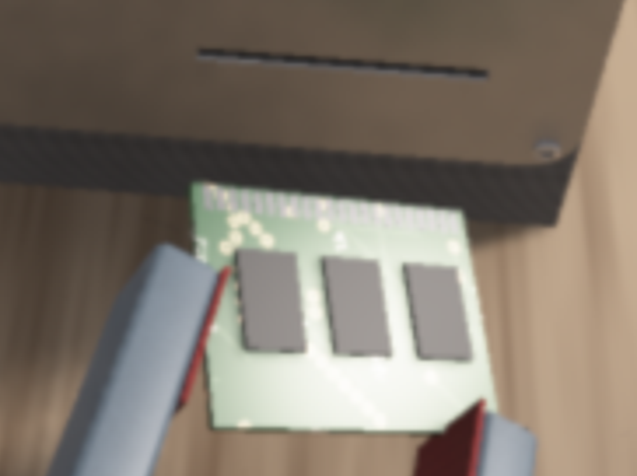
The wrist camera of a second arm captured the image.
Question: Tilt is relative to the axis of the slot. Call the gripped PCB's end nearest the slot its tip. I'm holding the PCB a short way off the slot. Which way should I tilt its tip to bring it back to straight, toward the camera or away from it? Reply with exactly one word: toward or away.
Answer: away
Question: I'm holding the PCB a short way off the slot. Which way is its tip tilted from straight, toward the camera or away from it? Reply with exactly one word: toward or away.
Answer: toward
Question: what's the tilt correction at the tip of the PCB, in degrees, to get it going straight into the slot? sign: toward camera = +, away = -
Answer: -11°
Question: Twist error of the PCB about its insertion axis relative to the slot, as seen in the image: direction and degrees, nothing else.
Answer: clockwise 26°
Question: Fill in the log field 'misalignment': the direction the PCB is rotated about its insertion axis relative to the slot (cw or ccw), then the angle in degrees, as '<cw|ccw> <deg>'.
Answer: cw 26
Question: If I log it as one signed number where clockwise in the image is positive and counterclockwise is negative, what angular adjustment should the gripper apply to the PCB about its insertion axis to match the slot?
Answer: -26°
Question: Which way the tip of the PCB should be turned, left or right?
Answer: It should be turned to the right.
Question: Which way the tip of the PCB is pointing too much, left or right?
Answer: It points too much to the left.
